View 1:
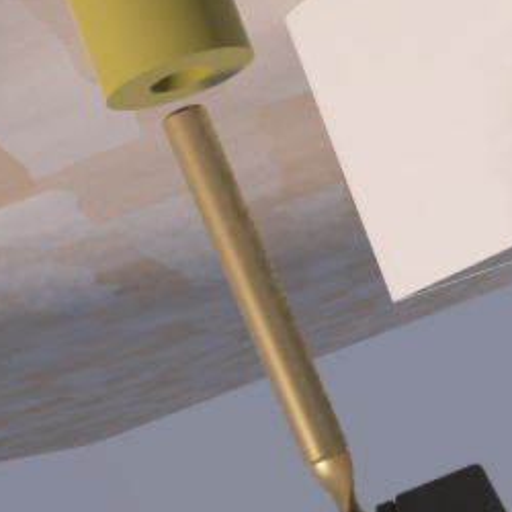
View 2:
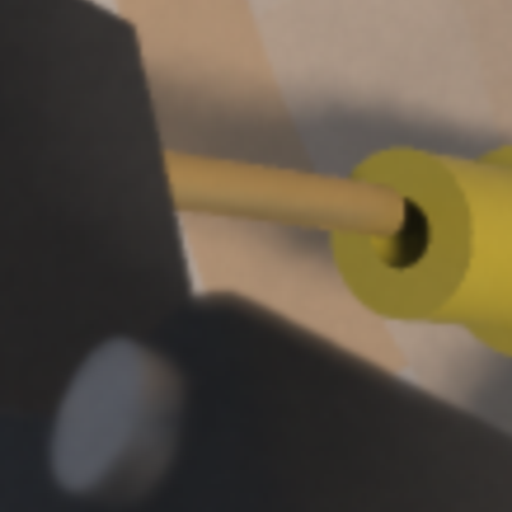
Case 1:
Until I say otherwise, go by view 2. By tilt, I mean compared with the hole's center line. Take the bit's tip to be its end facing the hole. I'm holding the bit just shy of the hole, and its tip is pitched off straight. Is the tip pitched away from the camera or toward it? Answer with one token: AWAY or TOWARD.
TOWARD
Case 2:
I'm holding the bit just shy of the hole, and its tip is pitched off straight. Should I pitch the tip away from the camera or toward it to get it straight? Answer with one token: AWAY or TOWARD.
AWAY
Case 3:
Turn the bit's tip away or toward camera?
away
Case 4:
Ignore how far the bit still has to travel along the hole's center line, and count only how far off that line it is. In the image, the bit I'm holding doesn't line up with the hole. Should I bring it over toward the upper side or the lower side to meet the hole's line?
lower
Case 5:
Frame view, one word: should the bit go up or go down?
down
